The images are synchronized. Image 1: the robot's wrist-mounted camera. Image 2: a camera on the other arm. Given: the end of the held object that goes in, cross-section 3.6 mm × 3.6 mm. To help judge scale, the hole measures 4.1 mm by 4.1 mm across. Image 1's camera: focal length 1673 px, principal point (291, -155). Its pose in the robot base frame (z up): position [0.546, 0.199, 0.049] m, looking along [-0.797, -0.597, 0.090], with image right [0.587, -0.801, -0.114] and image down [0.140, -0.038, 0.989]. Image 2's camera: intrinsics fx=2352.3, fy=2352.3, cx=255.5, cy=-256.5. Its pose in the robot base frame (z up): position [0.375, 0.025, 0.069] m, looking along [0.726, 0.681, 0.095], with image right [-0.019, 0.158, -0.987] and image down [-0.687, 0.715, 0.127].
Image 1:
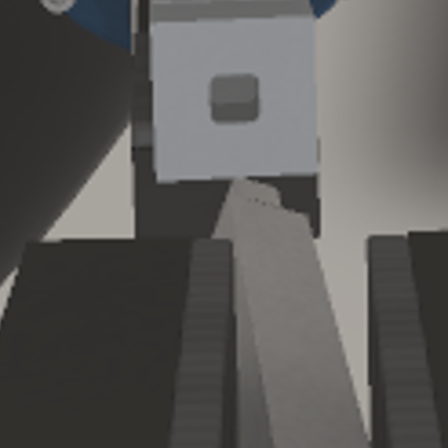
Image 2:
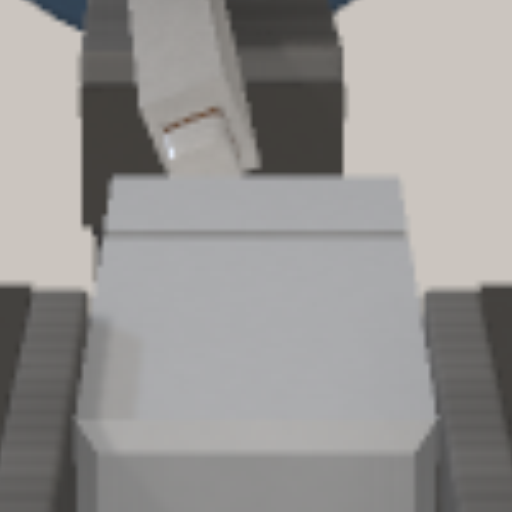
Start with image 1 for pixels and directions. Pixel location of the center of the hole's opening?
(234, 99)

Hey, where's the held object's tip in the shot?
(249, 202)

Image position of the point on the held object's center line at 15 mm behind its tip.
(271, 309)

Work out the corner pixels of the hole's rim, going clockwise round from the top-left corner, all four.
(209, 76), (258, 74), (260, 121), (210, 124)

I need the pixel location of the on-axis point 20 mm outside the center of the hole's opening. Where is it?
(248, 188)

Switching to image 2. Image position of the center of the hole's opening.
(256, 310)

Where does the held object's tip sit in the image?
(206, 175)

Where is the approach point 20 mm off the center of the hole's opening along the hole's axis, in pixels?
(256, 150)

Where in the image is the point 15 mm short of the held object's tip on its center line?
(189, 70)

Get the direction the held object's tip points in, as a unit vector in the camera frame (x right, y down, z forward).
[0.09, 0.24, -0.97]

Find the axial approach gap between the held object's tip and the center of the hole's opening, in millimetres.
15.9

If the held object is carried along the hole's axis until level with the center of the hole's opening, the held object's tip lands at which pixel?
(199, 305)

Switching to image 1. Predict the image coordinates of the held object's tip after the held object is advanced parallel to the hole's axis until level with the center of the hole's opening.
(238, 130)

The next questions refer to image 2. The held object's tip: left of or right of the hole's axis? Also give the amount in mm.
2.7 mm left

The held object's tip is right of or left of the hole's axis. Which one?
left

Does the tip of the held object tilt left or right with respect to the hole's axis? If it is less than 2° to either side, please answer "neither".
right

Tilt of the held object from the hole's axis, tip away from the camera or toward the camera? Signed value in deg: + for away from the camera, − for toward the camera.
+2

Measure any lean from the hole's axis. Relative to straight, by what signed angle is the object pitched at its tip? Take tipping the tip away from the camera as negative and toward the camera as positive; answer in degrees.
-2°

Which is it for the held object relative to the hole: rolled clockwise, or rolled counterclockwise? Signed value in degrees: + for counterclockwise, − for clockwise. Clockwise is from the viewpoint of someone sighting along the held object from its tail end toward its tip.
-21

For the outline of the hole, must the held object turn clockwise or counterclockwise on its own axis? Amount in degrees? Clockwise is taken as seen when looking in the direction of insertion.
21° counterclockwise
